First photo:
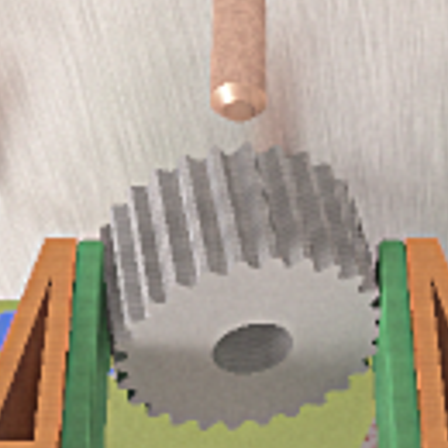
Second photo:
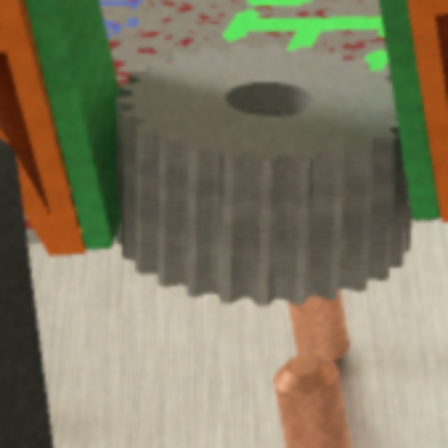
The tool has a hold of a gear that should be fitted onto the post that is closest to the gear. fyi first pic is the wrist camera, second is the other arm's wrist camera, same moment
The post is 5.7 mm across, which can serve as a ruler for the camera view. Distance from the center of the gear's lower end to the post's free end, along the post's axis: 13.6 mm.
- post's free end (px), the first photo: x=238, y=111
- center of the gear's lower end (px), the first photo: x=227, y=234
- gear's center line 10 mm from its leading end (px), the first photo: x=247, y=323
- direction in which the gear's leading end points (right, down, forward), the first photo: [-0.18, -0.64, 0.75]
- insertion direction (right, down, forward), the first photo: [0.00, -0.70, 0.72]
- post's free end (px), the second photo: x=303, y=364
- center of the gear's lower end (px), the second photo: x=265, y=238
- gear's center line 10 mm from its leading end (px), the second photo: x=268, y=128
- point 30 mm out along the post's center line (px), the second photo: x=247, y=51
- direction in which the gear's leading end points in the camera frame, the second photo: [-0.11, 0.90, 0.42]
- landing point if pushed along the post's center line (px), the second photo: x=290, y=374
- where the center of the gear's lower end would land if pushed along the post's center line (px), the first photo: x=228, y=120
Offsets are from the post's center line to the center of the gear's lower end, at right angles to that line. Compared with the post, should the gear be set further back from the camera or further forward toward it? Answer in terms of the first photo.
Further forward
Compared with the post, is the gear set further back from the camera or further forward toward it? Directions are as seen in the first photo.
Further back
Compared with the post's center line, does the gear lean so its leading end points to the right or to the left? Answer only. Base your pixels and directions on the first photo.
left
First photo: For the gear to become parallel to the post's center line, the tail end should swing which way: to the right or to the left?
left
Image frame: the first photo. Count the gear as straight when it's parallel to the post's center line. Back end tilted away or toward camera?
toward
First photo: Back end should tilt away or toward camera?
away
